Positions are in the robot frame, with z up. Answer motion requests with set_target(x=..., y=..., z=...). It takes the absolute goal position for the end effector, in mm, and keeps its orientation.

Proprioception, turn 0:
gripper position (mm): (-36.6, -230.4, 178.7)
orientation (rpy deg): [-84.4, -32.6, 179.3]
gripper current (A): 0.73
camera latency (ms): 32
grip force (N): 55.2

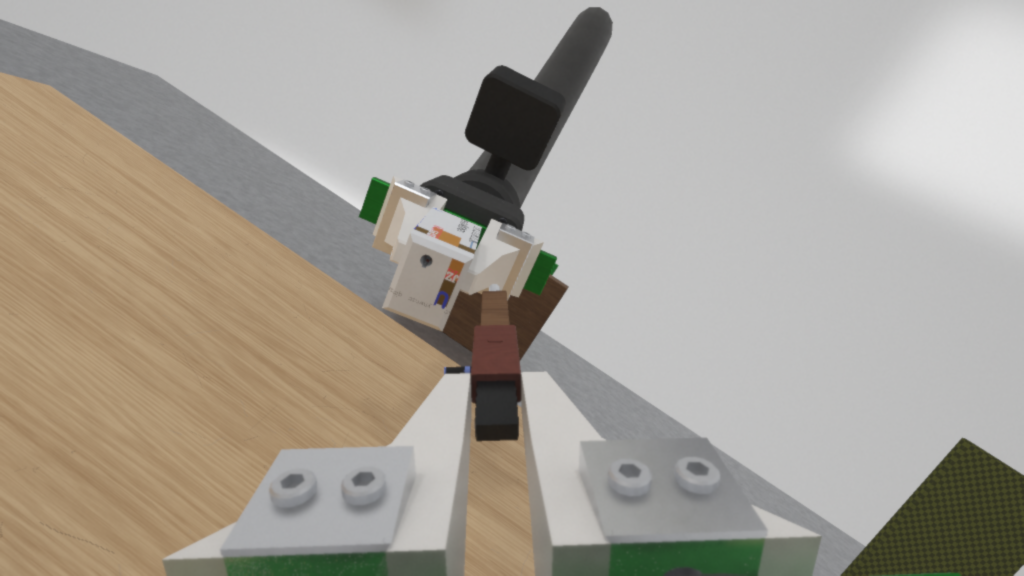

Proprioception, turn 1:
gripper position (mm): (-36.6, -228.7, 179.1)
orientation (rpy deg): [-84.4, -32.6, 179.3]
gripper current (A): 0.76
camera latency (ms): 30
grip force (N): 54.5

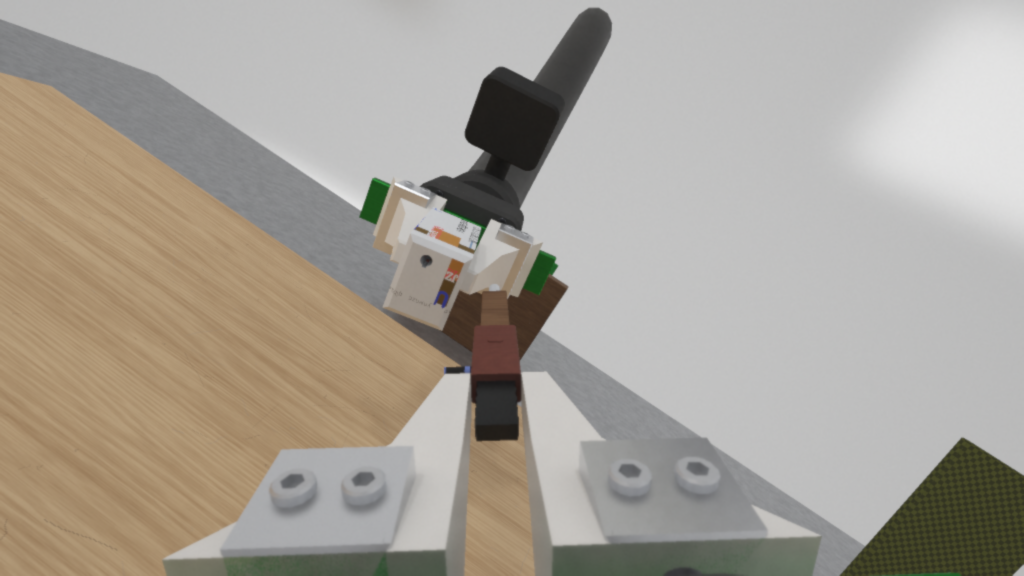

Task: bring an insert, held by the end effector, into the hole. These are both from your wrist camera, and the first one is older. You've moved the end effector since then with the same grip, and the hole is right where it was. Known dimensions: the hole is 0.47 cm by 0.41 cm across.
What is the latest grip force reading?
54.5 N
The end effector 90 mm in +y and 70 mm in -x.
set_target(x=-106.6, y=-138.7, z=179.1)
